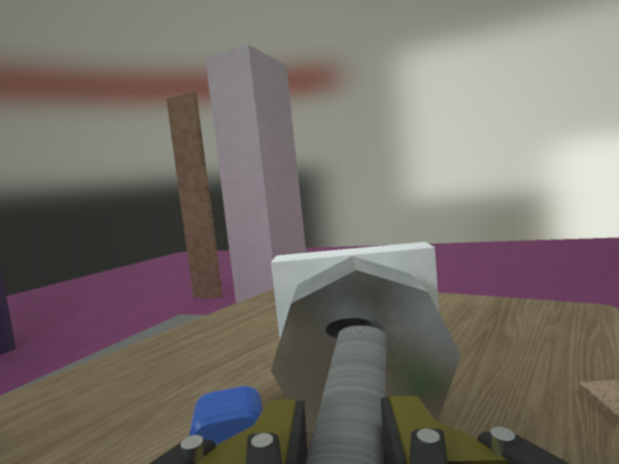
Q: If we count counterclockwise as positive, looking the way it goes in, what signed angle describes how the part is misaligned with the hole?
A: -3°
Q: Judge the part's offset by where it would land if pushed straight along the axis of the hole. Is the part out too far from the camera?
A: Yes
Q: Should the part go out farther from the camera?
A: No
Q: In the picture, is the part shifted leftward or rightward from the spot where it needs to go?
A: It's shifted rightward.
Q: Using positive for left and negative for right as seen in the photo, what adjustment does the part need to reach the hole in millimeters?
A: +5 mm
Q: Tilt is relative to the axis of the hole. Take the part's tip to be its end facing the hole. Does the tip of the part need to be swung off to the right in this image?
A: No.
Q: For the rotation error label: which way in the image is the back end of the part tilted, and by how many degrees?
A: Left, 9°
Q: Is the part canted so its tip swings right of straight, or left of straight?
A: Right
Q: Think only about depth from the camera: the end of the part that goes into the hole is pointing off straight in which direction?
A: Toward the camera
